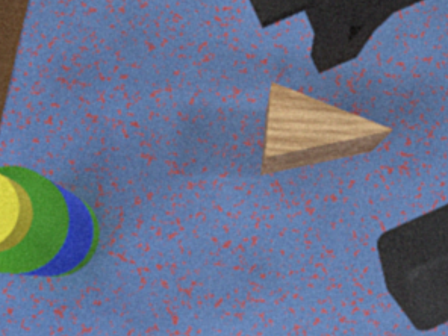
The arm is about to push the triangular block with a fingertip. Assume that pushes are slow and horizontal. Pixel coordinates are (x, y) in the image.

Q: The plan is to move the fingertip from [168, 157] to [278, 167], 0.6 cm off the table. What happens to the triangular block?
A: It slides, and turns counterclockwise by about 35° (seen from above).
